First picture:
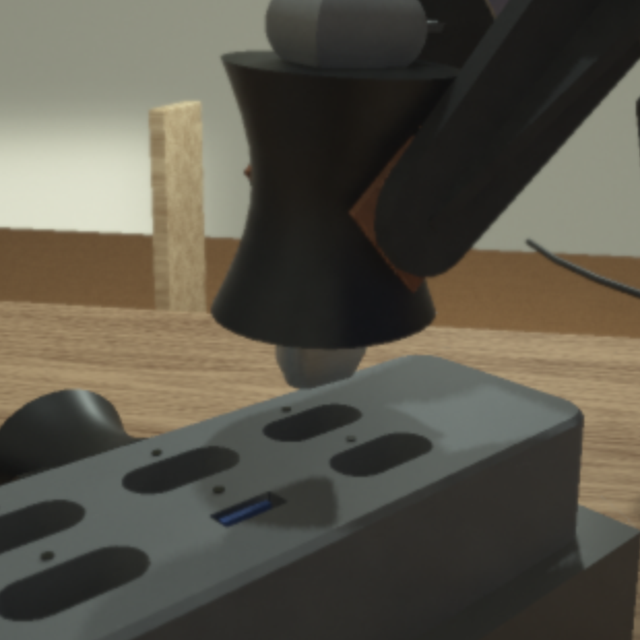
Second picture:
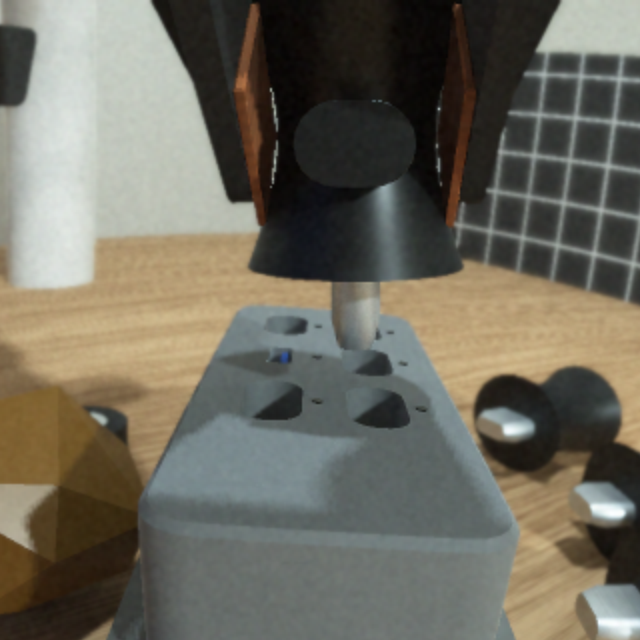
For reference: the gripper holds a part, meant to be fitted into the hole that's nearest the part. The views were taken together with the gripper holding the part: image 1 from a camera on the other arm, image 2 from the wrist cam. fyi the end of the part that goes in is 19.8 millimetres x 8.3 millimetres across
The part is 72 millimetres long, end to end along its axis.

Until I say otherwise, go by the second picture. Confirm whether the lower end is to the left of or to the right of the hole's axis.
left

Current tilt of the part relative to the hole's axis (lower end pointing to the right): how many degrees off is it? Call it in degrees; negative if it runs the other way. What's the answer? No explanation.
5

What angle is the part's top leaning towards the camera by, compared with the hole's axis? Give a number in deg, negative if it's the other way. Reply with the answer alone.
1

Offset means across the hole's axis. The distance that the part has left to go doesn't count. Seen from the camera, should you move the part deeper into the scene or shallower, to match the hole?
Shallower

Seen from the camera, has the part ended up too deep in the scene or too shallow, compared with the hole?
Too deep
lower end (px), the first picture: (320, 377)
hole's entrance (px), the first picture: (313, 422)
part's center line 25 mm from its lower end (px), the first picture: (329, 252)
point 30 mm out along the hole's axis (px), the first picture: (313, 276)
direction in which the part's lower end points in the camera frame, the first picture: [-0.08, 0.95, 0.29]
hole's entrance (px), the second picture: (376, 406)
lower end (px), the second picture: (355, 340)
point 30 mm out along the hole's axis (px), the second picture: (395, 243)
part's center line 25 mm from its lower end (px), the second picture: (356, 202)
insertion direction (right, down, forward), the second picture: [-0.10, 0.90, 0.42]
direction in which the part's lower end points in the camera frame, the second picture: [-0.01, 0.90, 0.43]
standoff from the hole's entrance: 11 mm
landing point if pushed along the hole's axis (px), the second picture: (349, 399)
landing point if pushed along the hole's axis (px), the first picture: (320, 433)

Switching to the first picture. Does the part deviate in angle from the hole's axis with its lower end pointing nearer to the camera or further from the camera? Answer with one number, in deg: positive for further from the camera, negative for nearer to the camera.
4

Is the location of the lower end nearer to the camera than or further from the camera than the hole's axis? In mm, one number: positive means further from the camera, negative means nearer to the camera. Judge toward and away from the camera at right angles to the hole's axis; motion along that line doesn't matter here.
-5

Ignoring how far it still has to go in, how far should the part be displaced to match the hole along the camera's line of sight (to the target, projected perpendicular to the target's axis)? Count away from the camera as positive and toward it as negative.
+5 mm
